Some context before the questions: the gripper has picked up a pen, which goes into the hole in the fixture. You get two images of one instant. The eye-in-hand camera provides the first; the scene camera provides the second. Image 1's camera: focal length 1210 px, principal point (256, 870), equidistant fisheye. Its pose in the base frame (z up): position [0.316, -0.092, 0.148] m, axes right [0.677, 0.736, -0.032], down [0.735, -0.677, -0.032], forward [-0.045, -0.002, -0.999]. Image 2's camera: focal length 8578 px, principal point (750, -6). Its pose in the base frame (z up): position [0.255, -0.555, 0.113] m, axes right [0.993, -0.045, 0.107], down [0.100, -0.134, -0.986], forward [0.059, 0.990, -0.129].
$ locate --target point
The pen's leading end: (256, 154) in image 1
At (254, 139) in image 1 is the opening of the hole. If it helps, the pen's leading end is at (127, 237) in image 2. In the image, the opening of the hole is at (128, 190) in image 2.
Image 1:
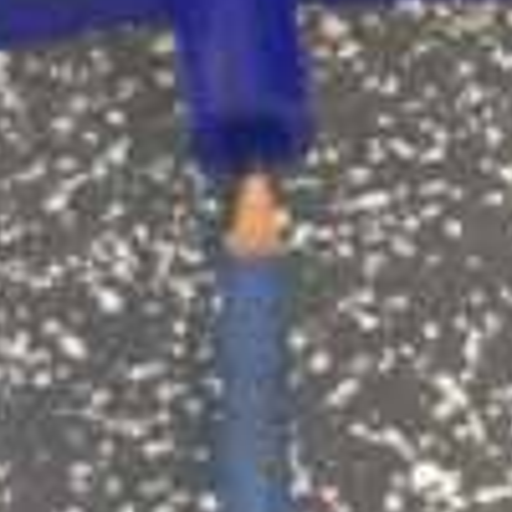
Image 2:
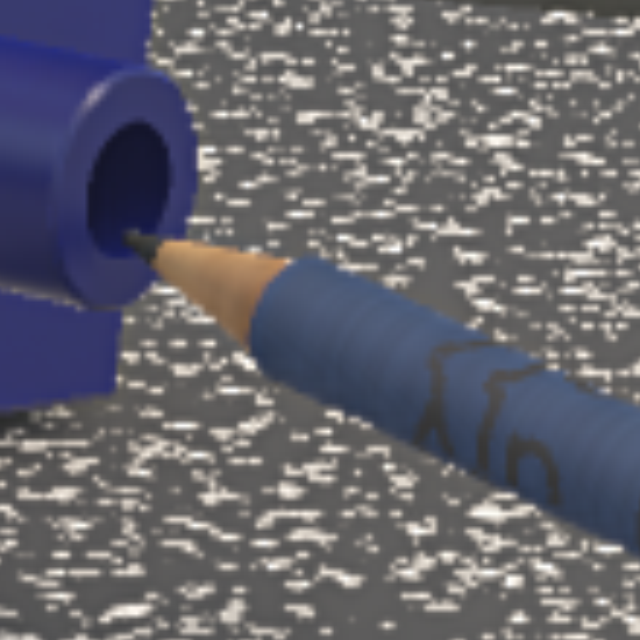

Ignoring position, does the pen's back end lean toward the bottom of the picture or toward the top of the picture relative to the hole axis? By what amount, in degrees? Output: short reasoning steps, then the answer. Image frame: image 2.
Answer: Leading end at (127, 237)
30 mm back along its center line: (478, 405)
If it were straight, that would be at (530, 327)
The difference has a component of 87.6 px toward the bottom of the picture
At about 17.05 px/mm, that's 87.6 / 17.05 = 5.1 mm
Its back end leans asin(5.1 / 30) = 10° that way, so its leading end points toward the top of the picture
Final answer: Down, 10°

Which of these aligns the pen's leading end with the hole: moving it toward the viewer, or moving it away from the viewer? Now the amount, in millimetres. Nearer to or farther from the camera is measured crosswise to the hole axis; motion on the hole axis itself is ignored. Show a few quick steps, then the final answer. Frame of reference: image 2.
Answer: Image 2: leading end at (127, 237), hole at (128, 190)
Image 1: leading end at (256, 154), hole at (254, 139)
Let g be the gap along the axis, d the offset away from image 2's camera, and s the offset downward in image 2
s ≈ 2.8 mm
In image 2 it looks 0.5 mm out along the axis: 0.81 g + 0.58 d = 0.5
In image 1 it looks -0.1 mm across the axis (right is positive): 0.97 d - 0.26 s = -0.1
Solving: g = 0.2 mm, d = 0.6 mm
Final answer: Toward, 0.6 mm

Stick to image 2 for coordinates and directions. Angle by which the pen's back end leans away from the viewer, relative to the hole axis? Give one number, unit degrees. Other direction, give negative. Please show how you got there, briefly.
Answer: If it were straight, the pen would be seen about 55° from end-on
It's seen about 50° from end-on
Its back end leans 55 - 50 = 5° toward the viewer, so its leading end points away from the viewer
Final answer: -5
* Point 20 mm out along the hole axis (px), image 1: (277, 281)
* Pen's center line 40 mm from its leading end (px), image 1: (256, 475)
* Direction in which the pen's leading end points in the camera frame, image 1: [0.00, -0.99, -0.12]
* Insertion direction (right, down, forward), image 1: [-0.12, -0.99, 0.04]
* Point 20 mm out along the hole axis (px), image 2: (394, 248)
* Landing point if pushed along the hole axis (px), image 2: (124, 237)
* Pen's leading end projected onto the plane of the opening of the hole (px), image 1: (255, 153)

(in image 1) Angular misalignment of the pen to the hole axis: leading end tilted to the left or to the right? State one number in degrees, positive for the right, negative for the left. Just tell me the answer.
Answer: +8

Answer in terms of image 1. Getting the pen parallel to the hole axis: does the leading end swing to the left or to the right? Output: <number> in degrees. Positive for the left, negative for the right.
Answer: +8
